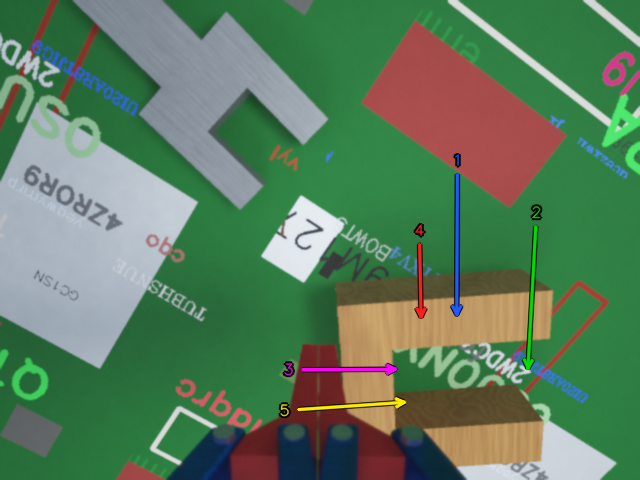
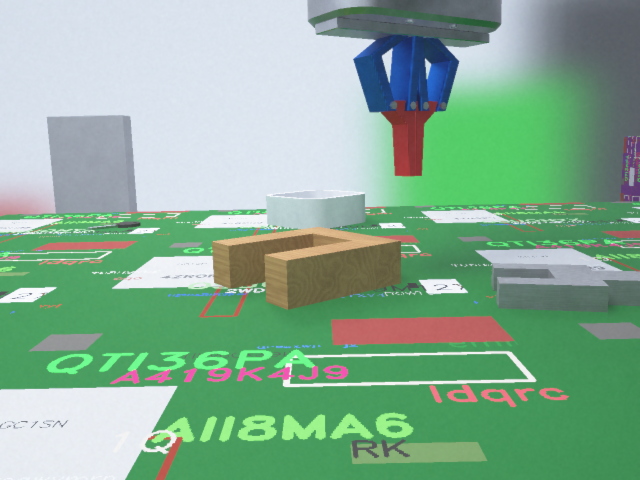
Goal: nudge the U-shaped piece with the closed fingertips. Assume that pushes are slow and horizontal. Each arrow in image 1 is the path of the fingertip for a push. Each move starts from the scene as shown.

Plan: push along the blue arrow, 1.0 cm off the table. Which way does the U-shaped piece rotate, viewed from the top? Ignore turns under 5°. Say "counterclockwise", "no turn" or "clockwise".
clockwise

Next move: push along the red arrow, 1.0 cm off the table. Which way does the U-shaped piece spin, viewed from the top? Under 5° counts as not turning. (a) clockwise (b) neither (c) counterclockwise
b
